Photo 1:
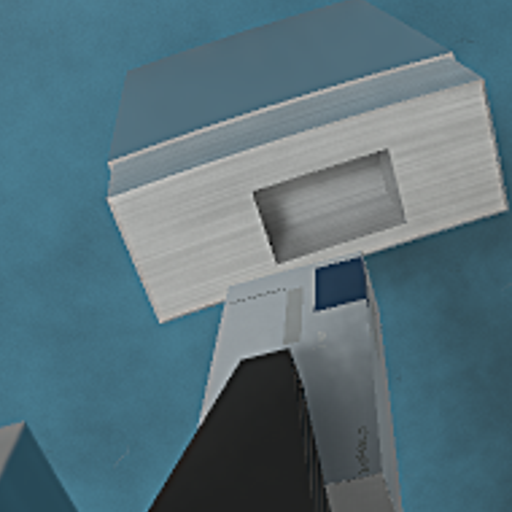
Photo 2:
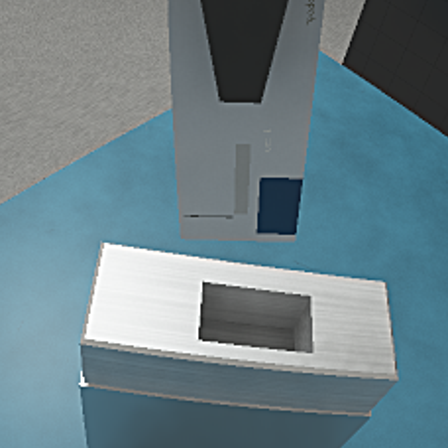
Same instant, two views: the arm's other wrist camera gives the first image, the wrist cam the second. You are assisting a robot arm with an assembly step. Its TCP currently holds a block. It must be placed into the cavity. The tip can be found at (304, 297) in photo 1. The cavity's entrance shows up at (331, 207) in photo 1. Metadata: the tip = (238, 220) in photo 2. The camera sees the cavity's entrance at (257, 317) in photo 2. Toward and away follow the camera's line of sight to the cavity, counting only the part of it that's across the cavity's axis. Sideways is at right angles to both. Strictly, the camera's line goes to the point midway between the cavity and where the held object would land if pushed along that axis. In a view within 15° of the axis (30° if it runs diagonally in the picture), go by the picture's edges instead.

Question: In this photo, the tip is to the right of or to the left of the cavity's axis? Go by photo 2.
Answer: left
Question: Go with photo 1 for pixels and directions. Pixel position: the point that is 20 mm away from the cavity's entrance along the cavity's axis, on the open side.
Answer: (346, 237)
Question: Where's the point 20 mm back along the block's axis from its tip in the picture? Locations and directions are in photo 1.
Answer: (302, 345)
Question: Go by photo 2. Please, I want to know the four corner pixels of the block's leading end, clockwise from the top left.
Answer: (184, 199), (292, 202), (295, 242), (180, 239)
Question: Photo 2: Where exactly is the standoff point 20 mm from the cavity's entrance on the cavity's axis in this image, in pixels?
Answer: (270, 282)
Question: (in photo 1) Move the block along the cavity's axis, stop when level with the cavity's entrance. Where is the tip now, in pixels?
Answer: (277, 220)
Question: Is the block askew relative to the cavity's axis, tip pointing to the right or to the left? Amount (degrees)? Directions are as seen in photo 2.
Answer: 10 degrees right
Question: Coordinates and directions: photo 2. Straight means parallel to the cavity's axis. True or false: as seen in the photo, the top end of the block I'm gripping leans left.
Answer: True
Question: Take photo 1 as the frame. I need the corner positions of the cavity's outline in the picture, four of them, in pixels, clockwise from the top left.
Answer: (251, 191), (388, 148), (406, 222), (276, 264)
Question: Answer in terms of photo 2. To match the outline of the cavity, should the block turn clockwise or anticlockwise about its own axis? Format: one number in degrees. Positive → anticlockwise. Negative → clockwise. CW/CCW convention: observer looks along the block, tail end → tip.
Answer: -1
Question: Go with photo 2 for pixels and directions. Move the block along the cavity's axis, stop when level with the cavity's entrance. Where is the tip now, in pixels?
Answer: (213, 308)
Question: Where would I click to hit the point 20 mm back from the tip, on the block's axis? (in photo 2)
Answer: (239, 162)
